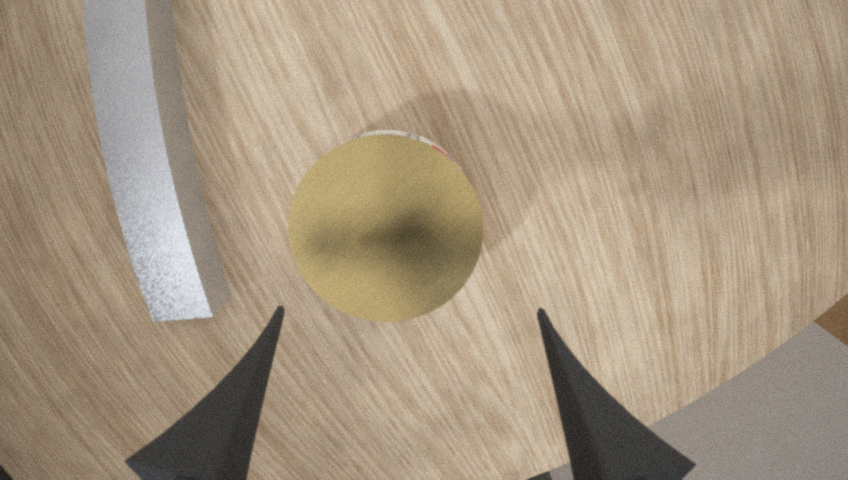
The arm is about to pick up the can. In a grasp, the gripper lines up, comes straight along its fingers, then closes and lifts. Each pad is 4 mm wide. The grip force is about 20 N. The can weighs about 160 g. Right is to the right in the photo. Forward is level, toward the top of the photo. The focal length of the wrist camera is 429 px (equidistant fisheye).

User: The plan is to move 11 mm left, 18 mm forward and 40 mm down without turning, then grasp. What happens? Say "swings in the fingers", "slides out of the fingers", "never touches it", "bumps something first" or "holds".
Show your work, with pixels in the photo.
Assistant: Open fingertips: (280, 232) and (494, 235)
Their height above the table: 26 mm
Way in: clear.
The fingers overlap it by 10 mm from their tips.
Width at the pads: 84 mm
Once gripped, the pads press on it head-on.
Weight: about 160 g
Center of mass: (386, 223)
The pads can hold that.
Answer: holds

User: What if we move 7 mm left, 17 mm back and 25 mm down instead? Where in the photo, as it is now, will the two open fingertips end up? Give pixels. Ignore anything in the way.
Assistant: (290, 315) and (504, 318)

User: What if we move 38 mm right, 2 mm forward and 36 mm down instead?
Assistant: (385, 267) and (591, 268)

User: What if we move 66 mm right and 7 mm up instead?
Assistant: (458, 318) and (685, 309)

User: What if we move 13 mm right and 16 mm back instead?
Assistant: (321, 344) and (563, 343)

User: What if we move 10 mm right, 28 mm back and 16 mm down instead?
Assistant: (323, 349) and (542, 348)

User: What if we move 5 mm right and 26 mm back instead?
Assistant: (304, 365) and (540, 366)

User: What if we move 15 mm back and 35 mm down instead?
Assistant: (307, 303) and (515, 305)
